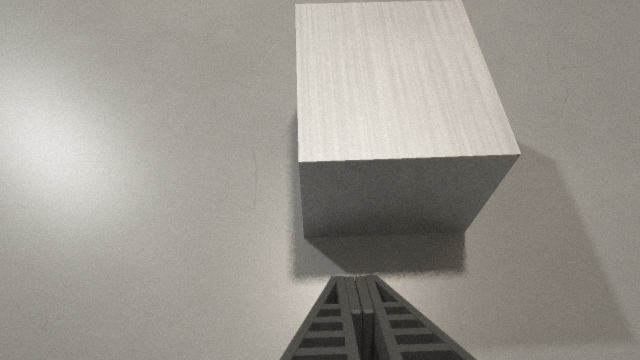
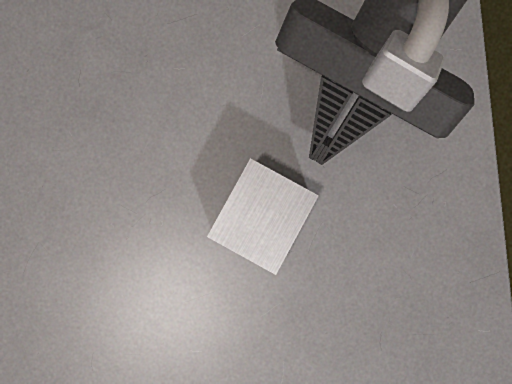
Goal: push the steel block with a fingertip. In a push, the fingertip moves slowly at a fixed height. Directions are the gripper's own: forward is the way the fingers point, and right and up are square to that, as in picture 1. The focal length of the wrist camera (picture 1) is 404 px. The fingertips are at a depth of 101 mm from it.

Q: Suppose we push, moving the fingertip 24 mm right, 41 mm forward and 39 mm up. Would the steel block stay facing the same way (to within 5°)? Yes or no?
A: No

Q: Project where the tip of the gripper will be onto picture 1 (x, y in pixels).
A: [414, 124]

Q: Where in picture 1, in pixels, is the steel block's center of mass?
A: [381, 120]

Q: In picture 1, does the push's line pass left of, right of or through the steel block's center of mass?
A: Right of it
